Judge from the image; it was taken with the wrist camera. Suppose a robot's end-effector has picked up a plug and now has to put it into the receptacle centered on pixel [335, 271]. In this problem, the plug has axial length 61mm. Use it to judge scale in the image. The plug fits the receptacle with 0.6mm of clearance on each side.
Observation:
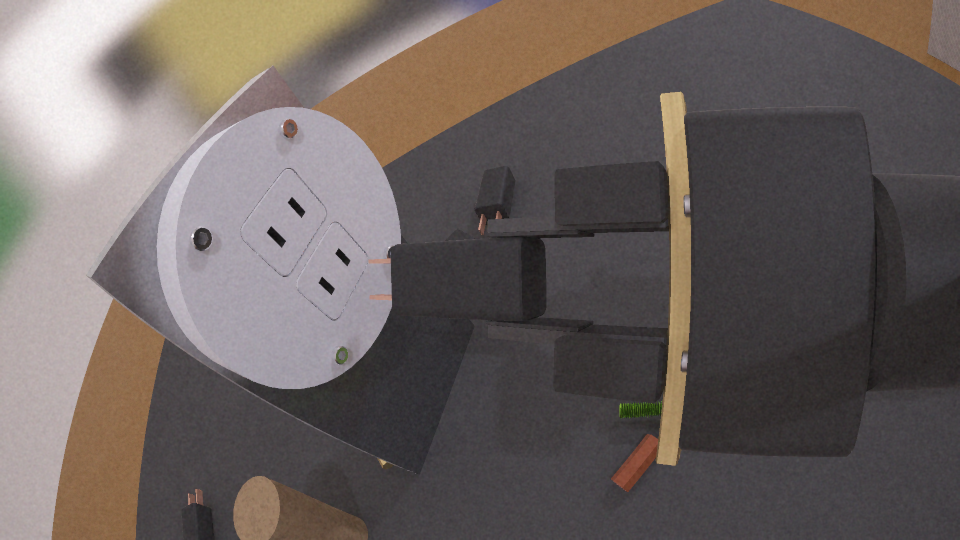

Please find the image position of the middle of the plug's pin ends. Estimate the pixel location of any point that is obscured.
x=374, y=279
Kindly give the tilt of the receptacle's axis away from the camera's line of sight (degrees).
40°
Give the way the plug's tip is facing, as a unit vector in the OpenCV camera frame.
[-0.88, 0.03, 0.47]
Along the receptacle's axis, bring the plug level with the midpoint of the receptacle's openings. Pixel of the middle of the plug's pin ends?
x=356, y=278
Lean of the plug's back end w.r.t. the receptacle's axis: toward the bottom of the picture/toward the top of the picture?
Up
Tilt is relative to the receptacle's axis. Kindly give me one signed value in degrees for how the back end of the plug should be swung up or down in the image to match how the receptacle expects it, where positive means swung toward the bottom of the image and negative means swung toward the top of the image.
+2°
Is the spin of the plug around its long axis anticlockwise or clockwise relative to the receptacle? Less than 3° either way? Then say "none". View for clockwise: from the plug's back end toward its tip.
Anticlockwise
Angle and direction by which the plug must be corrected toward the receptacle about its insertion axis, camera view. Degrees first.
38° clockwise
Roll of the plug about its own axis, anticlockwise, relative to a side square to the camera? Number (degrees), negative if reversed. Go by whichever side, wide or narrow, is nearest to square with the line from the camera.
2
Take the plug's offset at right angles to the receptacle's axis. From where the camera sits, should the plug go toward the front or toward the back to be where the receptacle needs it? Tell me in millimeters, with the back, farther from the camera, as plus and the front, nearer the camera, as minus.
-11 mm
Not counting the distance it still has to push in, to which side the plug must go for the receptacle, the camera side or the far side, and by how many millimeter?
To the camera side, 11 mm.
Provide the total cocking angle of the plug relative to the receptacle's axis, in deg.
2°
